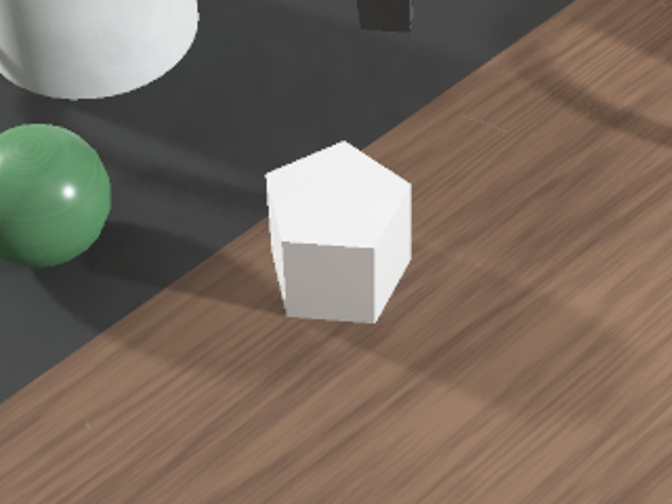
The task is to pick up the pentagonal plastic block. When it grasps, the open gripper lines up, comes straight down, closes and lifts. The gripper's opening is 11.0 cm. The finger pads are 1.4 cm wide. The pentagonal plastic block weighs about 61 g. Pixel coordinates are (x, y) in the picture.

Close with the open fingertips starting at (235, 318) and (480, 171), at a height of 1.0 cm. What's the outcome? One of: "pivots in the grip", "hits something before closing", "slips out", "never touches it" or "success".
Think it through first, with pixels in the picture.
Way in: clear.
The fingers overlap it by 3.0 cm from their tips.
Width at the pads: 4.8 cm
Once gripped, the pads press on it about 5° from head-on.
Weight: about 61 g
Center of mass: (336, 235), 0.3 cm horizontally from the middle of where it's gripped
The pads can hold that.
Answer: success
